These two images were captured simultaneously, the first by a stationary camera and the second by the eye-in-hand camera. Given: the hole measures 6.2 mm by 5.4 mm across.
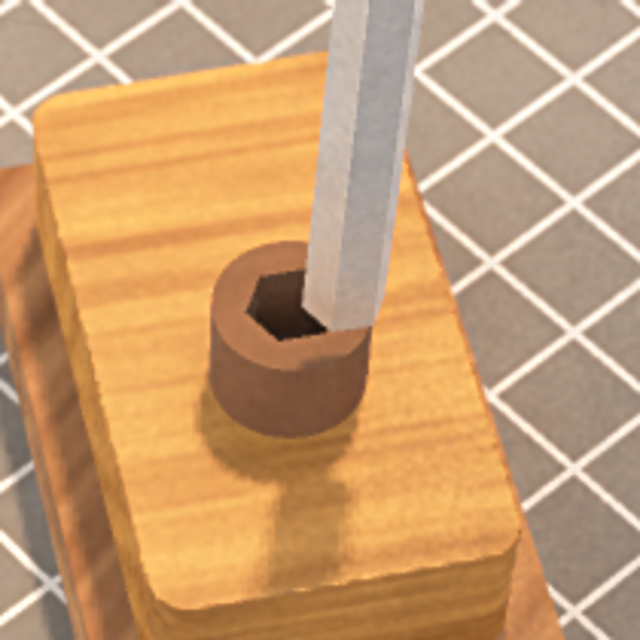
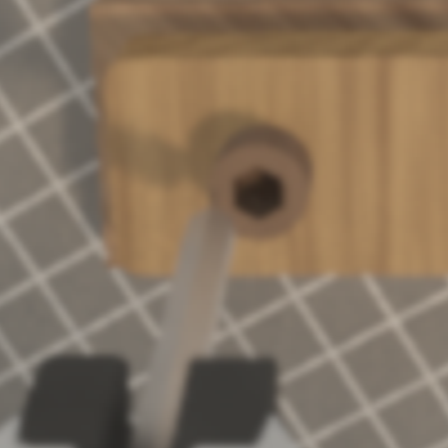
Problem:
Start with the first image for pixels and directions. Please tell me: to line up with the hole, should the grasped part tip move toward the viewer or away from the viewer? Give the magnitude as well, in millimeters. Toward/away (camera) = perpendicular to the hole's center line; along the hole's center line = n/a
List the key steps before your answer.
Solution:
The first image: tip at (343, 304), hole at (292, 304)
The second image: tip at (211, 228), hole at (258, 193)
Let g be the gap along the axis, d the offset away from the first image's camera, and s the offset to the right in the first image
s ≈ 3.2 mm
In the first image it looks 0.2 mm out along the axis: 0.61 g + 0.79 d - 0.01 s = 0.2
In the second image it looks -3.5 mm across the axis (right is positive): 1.0 d + 0.02 s = -3.5
Solving: g = 5.0 mm, d = -3.6 mm
Answer: 3.6 mm away
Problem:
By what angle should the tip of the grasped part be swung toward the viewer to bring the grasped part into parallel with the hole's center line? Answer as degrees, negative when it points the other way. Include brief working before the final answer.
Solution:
Tip at (343, 304)
20 mm back along its center line: (369, 82)
If it were straight, that would be at (360, 91)
The difference has a component of 9.9 px away from the viewer
At about 13.15 px/mm, that's 9.9 / 13.15 = 0.8 mm
Its rear end leans asin(0.8 / 20) = 2° that way, so its tip points toward the viewer
Answer: -2
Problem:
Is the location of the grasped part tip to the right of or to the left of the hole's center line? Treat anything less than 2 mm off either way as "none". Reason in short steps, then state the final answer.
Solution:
Tip at (343, 304), hole at (292, 304)
Gap along the axis ≈ 5.0 mm
Pushed straight in, it lands at (339, 352)
Its miss has a component of 50.0 px to the right
Scale that way ≈ 15.54 px/mm
Offset = 50.0 / 15.54 = 3.2 mm
Answer: Right
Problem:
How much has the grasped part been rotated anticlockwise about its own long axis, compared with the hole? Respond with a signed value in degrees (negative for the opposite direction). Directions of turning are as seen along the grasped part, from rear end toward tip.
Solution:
-1
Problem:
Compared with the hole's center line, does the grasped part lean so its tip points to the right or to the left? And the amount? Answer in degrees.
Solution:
1 deg left
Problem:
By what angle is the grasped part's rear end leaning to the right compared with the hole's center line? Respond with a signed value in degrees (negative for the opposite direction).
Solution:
1
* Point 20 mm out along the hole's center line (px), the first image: (305, 98)
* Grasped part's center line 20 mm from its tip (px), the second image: (193, 308)
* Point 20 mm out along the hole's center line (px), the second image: (237, 262)
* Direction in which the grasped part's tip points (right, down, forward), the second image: [0.00, -0.39, 0.92]
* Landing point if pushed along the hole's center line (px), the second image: (217, 212)
